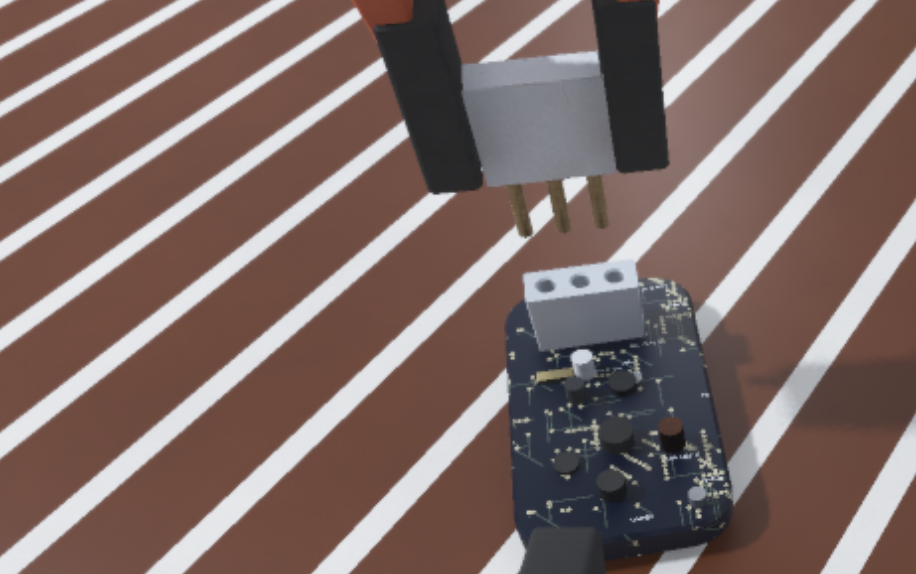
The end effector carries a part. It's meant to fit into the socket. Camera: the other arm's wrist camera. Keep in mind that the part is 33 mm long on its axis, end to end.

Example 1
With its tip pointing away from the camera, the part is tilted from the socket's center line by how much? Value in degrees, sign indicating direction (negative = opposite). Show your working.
If it were straight, the part would be seen about 55° from end-on
It's seen about 54° from end-on
Its tail end leans 55 - 54 = 1° towards the camera, so its tip points away from the camera
Final answer: 1

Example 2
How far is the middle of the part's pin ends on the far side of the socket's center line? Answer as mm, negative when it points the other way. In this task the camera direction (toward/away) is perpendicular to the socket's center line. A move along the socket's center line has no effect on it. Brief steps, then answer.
Tip at (564, 228), socket at (580, 280)
Gap along the axis ≈ 18.6 mm
Pushed straight in, it lands at (580, 298)
Its miss has a component of 18.0 px towards the camera
Scale that way ≈ 2.88 px/mm
Offset = 18.0 / 2.88 = 6.2 mm
Final answer: -6.2

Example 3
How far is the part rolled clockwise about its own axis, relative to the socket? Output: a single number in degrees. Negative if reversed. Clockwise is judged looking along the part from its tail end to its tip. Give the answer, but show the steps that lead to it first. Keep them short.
Across its tip, its midline runs from (519, 233) to (608, 223)
Matched to the socket, that would run from (519, 233) to (608, 223)
So it's rolled about 0°
Final answer: 0
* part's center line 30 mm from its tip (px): (534, 87)
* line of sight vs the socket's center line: 52°
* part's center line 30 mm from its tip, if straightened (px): (531, 87)
